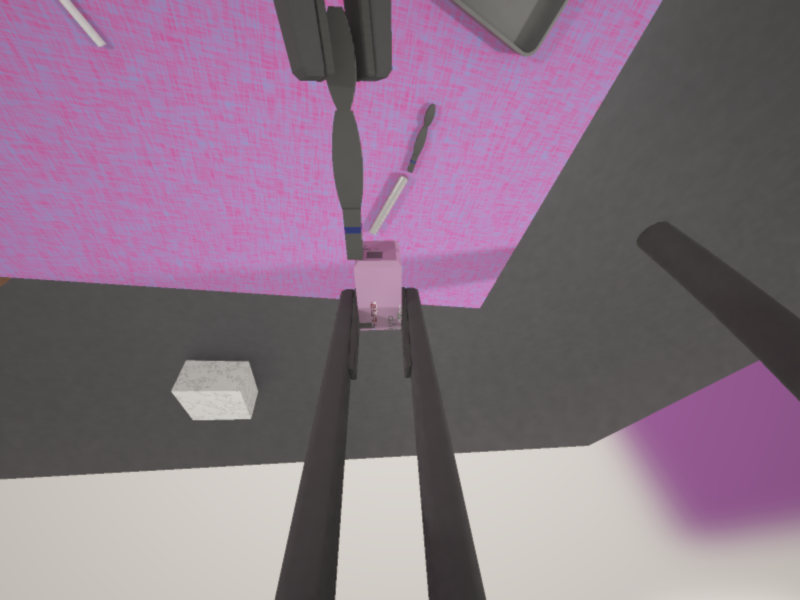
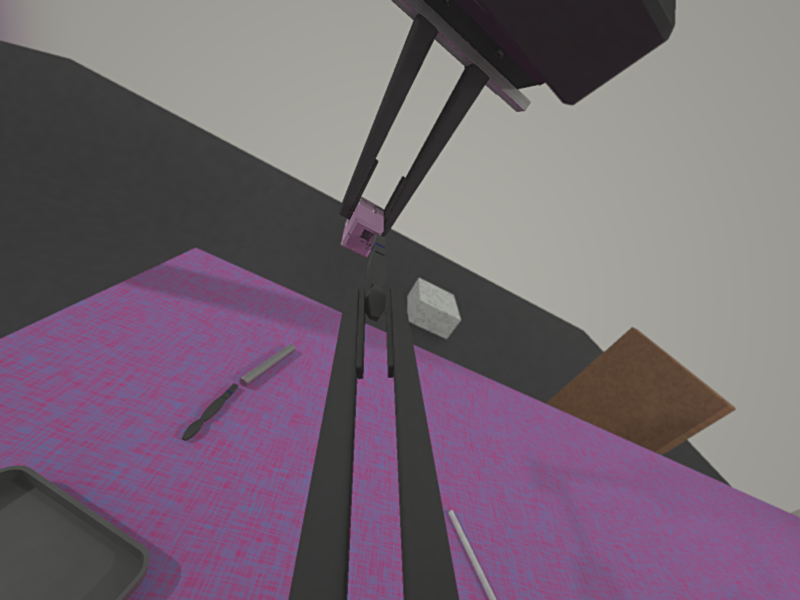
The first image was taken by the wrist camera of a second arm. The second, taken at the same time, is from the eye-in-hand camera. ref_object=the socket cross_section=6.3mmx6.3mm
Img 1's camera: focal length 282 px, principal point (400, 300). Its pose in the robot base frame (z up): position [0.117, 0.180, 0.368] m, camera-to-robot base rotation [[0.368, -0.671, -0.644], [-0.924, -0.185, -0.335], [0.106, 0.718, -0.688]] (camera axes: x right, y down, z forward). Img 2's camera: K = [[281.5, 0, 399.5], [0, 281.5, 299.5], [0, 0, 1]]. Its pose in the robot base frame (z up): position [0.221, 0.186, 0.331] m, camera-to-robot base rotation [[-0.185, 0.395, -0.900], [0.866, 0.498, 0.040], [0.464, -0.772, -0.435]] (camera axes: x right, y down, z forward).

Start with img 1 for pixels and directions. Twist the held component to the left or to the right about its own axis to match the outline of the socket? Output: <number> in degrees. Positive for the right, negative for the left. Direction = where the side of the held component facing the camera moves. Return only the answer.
-1

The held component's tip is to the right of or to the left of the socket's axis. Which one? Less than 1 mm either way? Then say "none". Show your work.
Leading end at (355, 256), socket at (374, 254)
Gap along the axis ≈ 0.2 mm
Pushed straight in, it lands at (355, 256)
Its miss has a component of 19.2 px to the left
Scale that way ≈ 2.51 px/mm
Offset = 19.2 / 2.51 = 7.6 mm
Final answer: left

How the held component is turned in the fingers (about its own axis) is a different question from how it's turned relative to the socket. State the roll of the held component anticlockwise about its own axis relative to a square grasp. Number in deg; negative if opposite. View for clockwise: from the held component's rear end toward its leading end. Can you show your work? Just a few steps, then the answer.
Across its leading end, its midline runs from (347, 256) to (363, 256)
Square in the fingers, that would run from (348, 258) to (362, 254)
So it's rolled about 29° clockwise
Final answer: -29

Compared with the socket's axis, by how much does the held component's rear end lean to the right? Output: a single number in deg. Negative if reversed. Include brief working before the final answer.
Leading end at (355, 256)
50 mm back along its center line: (343, 102)
If it were straight, that would be at (340, 102)
The difference has a component of 2.8 px to the right
At about 3.47 px/mm, that's 2.8 / 3.47 = 0.8 mm
Its rear end leans asin(0.8 / 50) = 1° that way, so its leading end points to the left
Final answer: 1

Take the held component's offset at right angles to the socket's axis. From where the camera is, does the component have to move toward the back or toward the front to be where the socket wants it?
back

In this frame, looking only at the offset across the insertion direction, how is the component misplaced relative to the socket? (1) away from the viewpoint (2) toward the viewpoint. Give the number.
2

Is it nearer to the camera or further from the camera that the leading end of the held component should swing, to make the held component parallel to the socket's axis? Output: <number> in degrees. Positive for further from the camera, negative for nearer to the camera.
0

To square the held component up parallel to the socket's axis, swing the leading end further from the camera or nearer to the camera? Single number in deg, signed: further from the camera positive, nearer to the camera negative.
0

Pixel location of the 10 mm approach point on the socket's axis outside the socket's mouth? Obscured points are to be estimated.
(373, 230)

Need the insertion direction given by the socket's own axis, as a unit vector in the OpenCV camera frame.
[-0.01, 0.81, 0.59]

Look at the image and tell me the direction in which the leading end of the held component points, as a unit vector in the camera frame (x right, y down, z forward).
[-0.02, 0.81, 0.59]

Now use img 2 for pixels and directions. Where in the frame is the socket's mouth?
(366, 235)

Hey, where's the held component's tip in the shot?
(378, 239)

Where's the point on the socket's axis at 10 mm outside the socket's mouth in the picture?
(365, 244)

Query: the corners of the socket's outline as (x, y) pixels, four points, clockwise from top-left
(364, 229), (373, 234), (368, 241), (359, 237)

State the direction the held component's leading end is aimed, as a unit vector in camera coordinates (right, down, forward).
[-0.03, -0.66, 0.75]

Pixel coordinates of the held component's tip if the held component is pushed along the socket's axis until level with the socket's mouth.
(378, 238)

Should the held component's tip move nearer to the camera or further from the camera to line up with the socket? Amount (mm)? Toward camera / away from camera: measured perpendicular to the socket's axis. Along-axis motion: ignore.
1.7 mm nearer

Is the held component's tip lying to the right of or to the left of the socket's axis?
right
